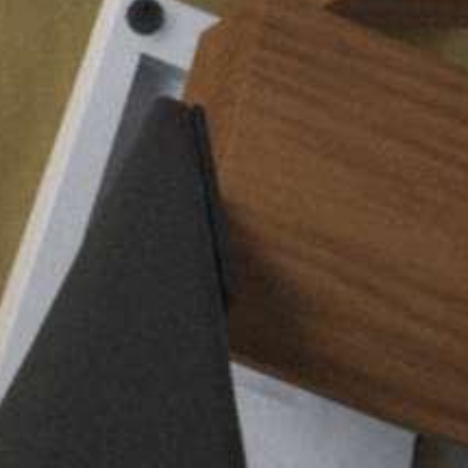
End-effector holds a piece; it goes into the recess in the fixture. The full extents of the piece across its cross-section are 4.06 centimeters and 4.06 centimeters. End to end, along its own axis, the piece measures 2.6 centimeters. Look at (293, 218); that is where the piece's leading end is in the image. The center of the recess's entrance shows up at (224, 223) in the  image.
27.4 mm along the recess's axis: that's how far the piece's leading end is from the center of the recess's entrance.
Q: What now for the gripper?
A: It's lined up and straight, so push it straight in.
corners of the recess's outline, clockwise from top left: (141, 51), (368, 144), (316, 416), (59, 314)
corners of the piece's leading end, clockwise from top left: (200, 32), (445, 133), (399, 428), (118, 317)
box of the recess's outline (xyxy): [59, 51, 368, 416]
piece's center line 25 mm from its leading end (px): (383, 210)
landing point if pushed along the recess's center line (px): (225, 224)
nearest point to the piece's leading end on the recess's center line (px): (292, 217)
